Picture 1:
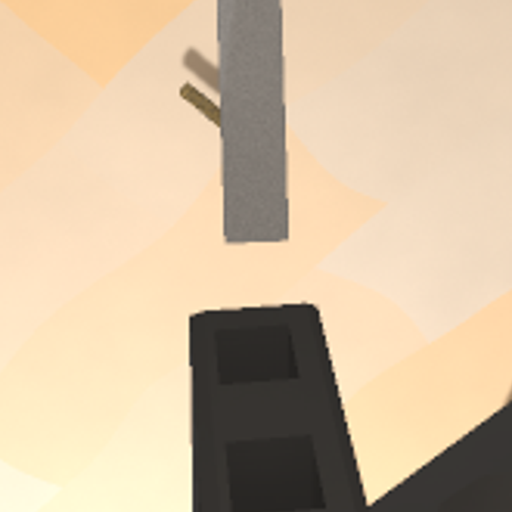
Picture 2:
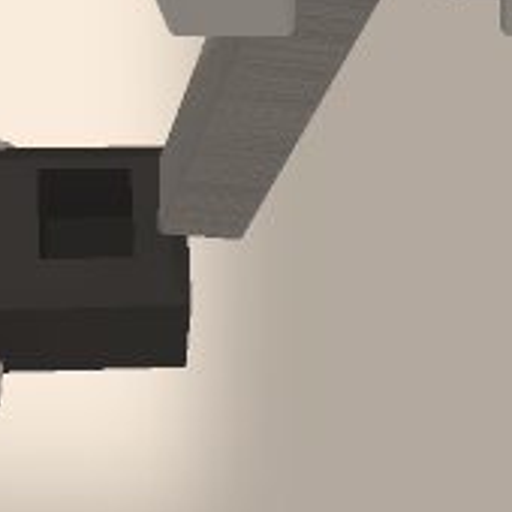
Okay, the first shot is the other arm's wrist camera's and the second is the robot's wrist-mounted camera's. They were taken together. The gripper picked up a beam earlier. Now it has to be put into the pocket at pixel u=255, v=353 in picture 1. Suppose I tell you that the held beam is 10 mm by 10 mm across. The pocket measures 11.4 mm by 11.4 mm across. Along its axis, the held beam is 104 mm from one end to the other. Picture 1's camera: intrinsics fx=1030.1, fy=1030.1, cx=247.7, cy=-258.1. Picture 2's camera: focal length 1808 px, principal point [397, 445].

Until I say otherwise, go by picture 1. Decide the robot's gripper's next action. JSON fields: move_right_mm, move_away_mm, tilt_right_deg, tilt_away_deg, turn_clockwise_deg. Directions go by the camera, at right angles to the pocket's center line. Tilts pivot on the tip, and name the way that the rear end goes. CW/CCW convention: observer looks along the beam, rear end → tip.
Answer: {"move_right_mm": -0.3, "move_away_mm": -13.8, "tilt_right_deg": 1, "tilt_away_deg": -7, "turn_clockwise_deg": -4}
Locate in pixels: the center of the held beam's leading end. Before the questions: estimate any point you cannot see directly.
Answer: [255, 227]
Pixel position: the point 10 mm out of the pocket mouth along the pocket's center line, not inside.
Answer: [254, 289]
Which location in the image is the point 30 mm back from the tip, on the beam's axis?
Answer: [249, 37]
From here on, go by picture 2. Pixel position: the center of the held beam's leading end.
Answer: [202, 196]
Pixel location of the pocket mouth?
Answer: [85, 213]
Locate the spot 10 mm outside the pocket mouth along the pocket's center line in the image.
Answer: [82, 187]
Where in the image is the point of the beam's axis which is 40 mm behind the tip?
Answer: [264, 63]
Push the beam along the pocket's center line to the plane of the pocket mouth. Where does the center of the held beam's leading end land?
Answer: [199, 223]
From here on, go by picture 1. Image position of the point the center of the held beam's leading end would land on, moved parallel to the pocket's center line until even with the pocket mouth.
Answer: [256, 292]
